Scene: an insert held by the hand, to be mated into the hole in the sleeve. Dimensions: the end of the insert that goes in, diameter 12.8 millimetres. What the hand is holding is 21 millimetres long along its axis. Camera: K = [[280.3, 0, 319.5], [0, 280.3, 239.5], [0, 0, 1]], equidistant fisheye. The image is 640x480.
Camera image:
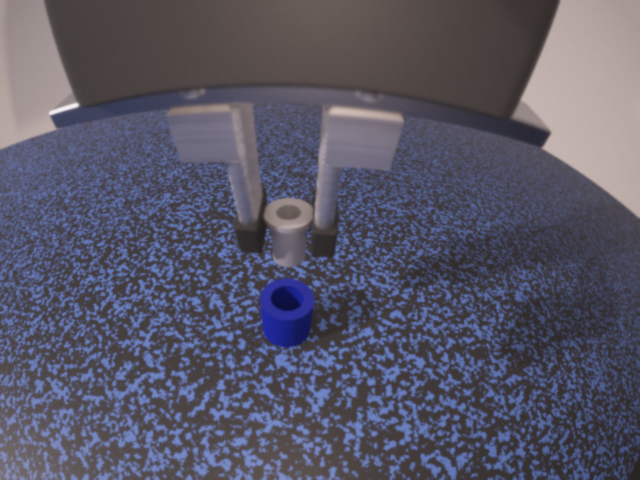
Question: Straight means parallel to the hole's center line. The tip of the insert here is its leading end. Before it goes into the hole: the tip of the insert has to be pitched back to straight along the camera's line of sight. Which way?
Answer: Toward the lens

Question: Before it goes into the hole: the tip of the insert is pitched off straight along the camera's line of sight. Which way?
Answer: Away from the lens

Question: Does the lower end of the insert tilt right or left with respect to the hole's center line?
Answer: Right

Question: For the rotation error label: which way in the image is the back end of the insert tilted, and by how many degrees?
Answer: Left, 2°

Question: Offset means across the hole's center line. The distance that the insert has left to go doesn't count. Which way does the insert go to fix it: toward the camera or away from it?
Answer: Toward the camera, 1.4 mm.

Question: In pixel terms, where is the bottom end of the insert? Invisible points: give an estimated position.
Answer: (289, 255)

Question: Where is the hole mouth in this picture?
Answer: (287, 298)

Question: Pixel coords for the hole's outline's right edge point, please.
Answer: (303, 298)

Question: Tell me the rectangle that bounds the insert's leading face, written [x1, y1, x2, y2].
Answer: [272, 243, 305, 267]

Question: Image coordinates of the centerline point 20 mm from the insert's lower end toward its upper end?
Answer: (288, 214)

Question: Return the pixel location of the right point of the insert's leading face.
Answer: (305, 255)

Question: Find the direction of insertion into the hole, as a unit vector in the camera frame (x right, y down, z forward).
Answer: [-0.10, 0.78, 0.61]

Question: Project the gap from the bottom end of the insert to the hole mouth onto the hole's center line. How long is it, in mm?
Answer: 24.4 mm

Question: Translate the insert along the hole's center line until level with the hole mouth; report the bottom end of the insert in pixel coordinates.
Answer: (287, 295)

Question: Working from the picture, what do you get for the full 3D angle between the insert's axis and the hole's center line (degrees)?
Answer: 5°

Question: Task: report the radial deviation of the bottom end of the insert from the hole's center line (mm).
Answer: 1.4 mm
